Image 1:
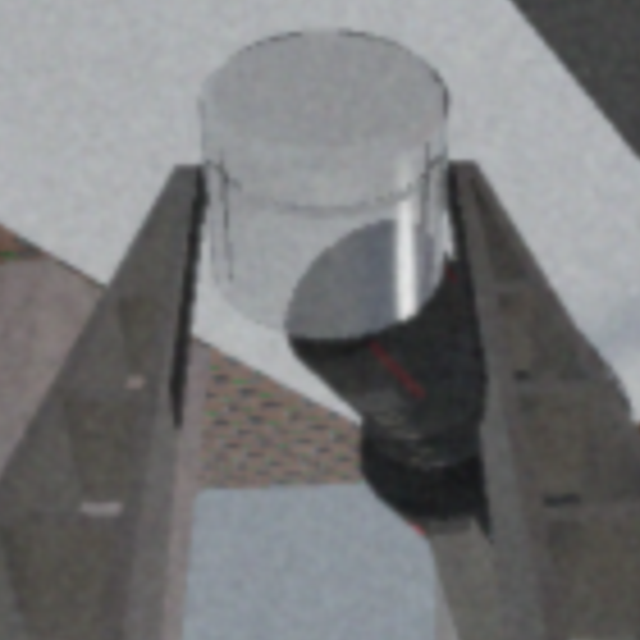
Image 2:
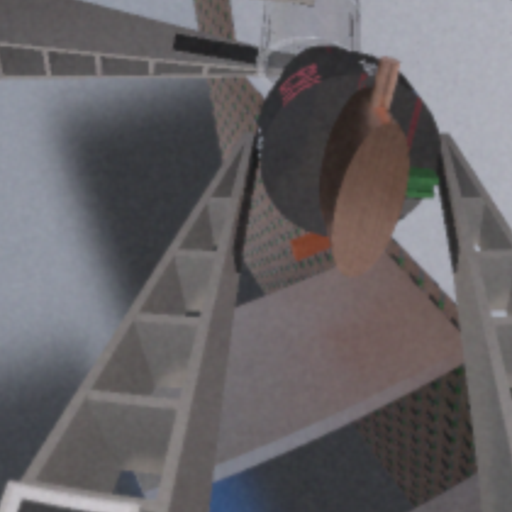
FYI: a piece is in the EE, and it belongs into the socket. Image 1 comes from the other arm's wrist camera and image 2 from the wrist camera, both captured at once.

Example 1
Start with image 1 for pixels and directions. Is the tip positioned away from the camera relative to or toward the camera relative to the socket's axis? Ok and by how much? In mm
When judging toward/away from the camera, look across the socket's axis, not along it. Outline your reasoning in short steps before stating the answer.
Image 1: tip at (355, 287), socket at (326, 261)
Image 2: tip at (323, 87), socket at (309, 71)
Let g be the gap along the axis, d the offset away from image 1's camera, and s the offset to the right in image 1
s ≈ 3.7 mm
In image 1 it looks 3.6 mm out along the axis: 0.76 g - 0.64 d + 0.01 s = 3.6
In image 2 it looks 4.1 mm across the axis (right is positive): 0.99 d + 0.16 s = 4.1
Solving: g = 7.7 mm, d = 3.5 mm
Final answer: 3.5 mm away
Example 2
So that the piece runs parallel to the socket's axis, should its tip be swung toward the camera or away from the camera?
away
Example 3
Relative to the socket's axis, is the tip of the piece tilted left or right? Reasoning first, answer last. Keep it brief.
Tip at (355, 287)
50 mm back along its center line: (534, 468)
If it were straight, that would be at (354, 517)
The difference has a component of 178.1 px right
At about 6.31 px/mm, that's 178.1 / 6.31 = 28.2 mm
Its tail end leans asin(28.2 / 50) = 34° that way, so its tip points left
Final answer: left
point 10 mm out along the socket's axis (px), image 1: (327, 318)
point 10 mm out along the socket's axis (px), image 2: (307, 99)
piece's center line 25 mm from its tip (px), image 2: (337, 123)
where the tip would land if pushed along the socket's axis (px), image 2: (323, 64)
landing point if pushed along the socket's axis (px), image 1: (355, 244)
